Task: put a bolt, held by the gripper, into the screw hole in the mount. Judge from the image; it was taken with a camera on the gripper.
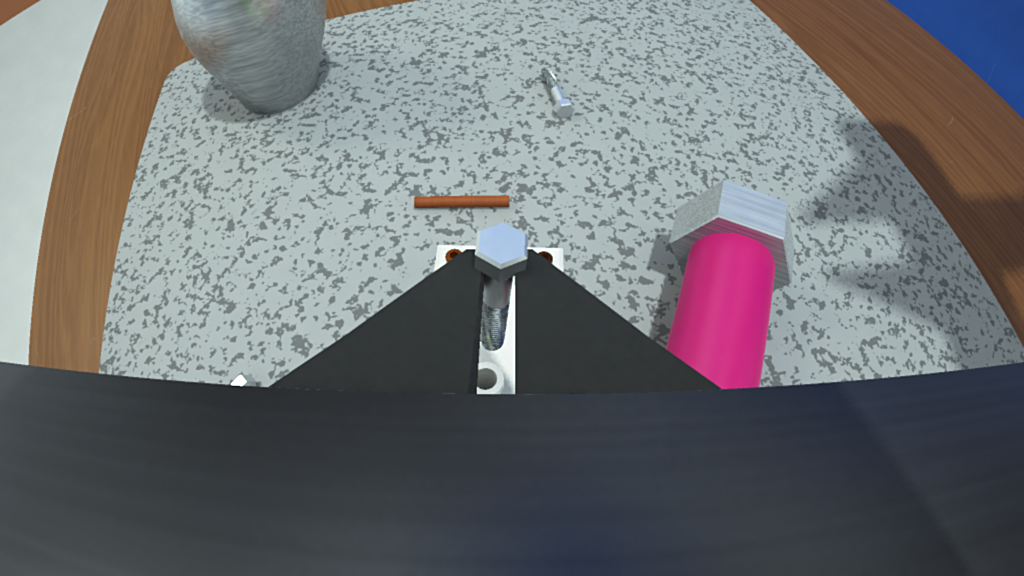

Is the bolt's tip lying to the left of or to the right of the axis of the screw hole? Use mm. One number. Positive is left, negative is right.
-2.3
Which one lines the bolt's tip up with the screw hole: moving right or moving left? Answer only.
Left
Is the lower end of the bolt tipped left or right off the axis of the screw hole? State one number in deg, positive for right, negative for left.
-5
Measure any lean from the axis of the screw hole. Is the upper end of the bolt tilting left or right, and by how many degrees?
Right, 5 degrees
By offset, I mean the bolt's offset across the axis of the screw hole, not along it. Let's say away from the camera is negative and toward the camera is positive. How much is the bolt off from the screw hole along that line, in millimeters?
+1.6 mm
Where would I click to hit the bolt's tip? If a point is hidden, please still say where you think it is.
(492, 340)
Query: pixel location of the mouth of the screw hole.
(485, 378)
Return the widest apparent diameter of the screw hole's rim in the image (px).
24 px
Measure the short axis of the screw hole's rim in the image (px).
22 px
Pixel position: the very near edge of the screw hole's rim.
(486, 389)
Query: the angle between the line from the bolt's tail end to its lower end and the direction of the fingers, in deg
66°
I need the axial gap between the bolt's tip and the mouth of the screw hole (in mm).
23.3 mm
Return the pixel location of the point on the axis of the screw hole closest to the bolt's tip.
(479, 334)
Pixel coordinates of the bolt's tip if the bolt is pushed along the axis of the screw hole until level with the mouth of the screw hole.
(495, 383)
